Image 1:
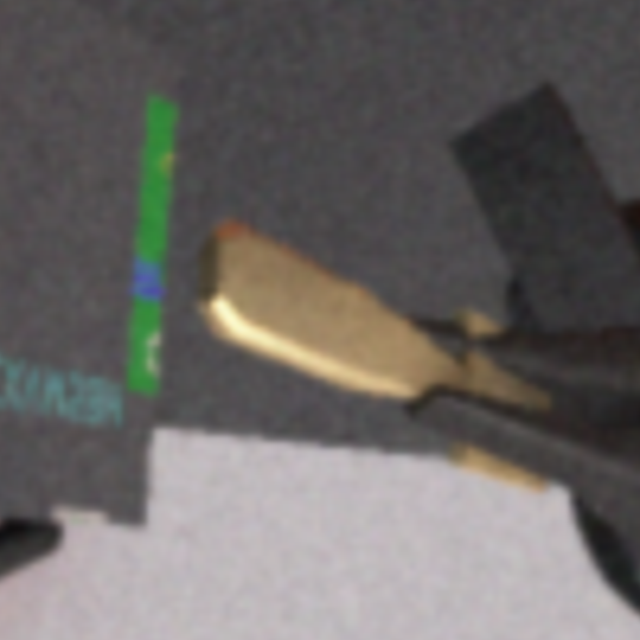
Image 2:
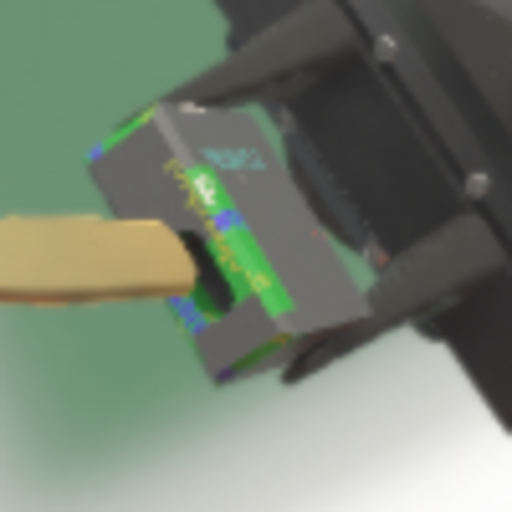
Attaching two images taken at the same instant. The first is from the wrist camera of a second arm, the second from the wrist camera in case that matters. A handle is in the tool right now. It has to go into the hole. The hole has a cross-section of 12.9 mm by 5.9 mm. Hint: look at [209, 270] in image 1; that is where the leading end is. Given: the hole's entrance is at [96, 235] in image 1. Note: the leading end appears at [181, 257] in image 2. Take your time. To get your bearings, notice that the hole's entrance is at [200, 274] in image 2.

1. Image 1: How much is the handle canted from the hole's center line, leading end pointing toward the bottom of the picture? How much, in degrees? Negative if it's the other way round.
-2.2

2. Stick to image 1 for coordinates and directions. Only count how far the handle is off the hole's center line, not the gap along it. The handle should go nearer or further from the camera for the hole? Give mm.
Further, 4.1 mm.

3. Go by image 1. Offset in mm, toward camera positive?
4.1 mm

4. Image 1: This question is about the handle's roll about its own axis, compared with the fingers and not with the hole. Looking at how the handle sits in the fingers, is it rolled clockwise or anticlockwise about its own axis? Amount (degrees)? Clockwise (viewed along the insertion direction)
anticlockwise, 28.8°

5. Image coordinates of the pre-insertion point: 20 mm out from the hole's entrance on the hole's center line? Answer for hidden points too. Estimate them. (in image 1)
[200, 273]

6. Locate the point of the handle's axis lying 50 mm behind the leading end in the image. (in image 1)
[399, 359]

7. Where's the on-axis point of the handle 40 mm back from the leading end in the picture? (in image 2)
[16, 262]

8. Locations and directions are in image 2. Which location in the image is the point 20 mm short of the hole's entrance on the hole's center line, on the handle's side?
[136, 283]

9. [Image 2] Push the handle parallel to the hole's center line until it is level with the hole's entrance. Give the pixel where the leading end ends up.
[221, 253]

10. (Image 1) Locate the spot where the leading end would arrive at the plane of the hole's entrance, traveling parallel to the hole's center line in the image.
[140, 244]

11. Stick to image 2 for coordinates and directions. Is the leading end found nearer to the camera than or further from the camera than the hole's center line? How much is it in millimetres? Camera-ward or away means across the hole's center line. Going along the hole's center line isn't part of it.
nearer, 3.3 mm

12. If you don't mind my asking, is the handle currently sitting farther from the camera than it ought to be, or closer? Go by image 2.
closer
